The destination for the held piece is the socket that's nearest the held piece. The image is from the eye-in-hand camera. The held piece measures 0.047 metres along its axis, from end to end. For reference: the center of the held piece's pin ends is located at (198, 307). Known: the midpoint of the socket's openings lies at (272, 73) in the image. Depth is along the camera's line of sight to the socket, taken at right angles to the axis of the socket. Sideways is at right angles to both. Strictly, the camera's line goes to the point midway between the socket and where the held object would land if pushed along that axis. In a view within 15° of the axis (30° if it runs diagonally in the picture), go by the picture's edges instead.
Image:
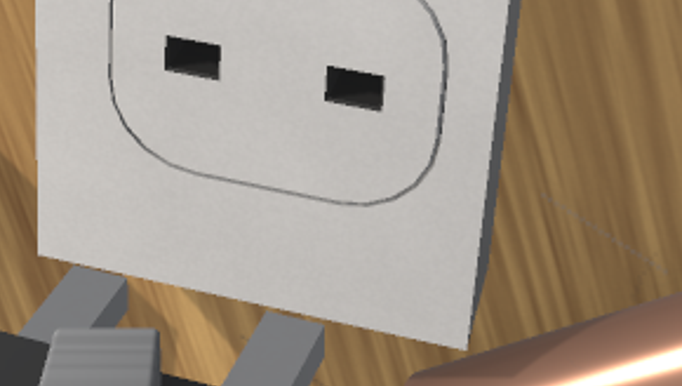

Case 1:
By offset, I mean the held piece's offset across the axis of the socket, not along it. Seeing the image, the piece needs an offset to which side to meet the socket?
The left

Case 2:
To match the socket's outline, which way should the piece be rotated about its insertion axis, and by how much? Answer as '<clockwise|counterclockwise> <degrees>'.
clockwise 3

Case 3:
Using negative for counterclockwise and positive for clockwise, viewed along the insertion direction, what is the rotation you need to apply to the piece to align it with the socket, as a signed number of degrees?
+3°

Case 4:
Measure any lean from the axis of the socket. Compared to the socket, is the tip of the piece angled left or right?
Right.

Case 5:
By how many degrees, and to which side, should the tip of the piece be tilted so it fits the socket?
5° to the left
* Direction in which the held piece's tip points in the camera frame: [0.35, -0.35, 0.87]
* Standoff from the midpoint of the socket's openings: 46.1 mm
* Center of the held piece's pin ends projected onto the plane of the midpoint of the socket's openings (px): (309, 88)
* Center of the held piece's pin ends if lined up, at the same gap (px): (152, 287)
